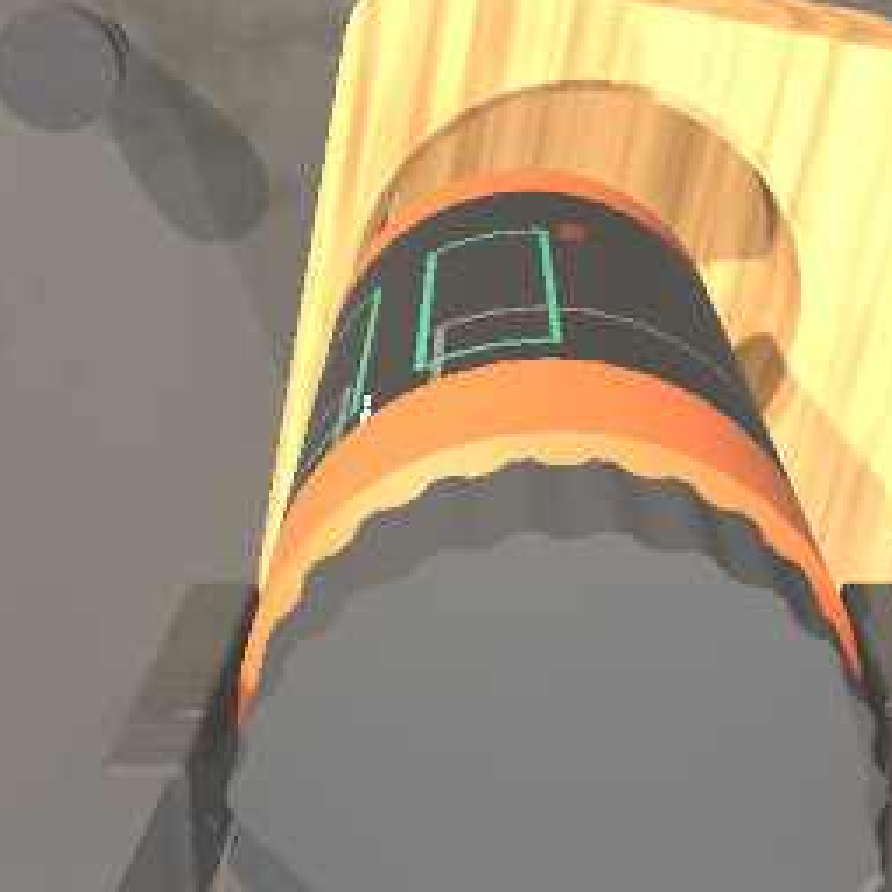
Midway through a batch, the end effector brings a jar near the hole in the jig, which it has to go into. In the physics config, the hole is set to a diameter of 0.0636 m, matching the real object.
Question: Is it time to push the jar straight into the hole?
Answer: No. Move the jar 9 mm right and 5 mm towards the camera. Then push it straight in.
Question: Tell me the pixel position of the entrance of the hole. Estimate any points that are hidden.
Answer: [584, 309]
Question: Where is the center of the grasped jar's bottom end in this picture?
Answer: [525, 347]
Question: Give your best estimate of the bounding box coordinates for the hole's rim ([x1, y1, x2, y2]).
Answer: [365, 94, 802, 510]
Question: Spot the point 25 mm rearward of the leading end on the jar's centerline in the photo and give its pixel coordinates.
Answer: [530, 421]
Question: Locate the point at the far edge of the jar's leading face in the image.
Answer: [533, 505]
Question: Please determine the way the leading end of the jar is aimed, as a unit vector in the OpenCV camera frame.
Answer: [-0.04, -0.26, 0.96]
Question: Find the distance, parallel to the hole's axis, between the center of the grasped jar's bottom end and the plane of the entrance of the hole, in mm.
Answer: 1 mm
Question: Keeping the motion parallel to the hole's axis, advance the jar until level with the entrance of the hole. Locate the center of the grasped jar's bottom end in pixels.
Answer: [525, 344]
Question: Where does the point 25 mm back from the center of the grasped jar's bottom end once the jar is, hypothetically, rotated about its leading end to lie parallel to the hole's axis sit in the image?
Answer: [524, 416]
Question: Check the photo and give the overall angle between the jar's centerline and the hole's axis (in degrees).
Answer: 2°
